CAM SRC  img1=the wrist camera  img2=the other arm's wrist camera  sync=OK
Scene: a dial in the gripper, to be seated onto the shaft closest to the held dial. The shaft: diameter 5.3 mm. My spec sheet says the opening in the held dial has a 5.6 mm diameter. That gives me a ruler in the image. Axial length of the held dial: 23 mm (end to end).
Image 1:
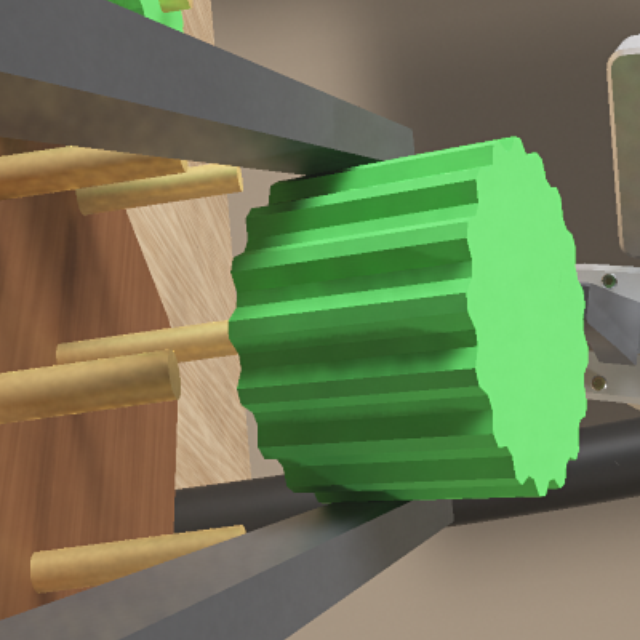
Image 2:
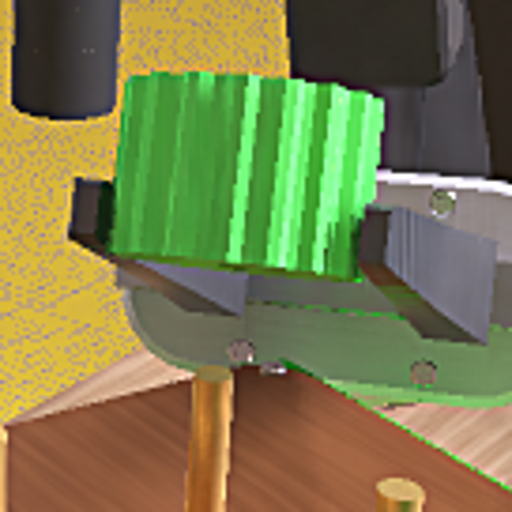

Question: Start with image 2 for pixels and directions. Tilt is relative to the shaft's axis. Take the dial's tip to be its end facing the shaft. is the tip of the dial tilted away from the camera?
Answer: no
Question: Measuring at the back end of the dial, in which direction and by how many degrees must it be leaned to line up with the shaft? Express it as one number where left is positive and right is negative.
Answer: +3°
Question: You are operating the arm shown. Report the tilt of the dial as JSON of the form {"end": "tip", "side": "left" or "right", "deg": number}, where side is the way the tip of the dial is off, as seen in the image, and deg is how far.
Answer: {"end": "tip", "side": "left", "deg": 3}
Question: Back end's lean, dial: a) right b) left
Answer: a
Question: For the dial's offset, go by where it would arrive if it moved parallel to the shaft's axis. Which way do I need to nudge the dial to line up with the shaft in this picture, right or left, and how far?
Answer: Left, 1.5 mm
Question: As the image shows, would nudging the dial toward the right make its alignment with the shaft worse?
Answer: Yes
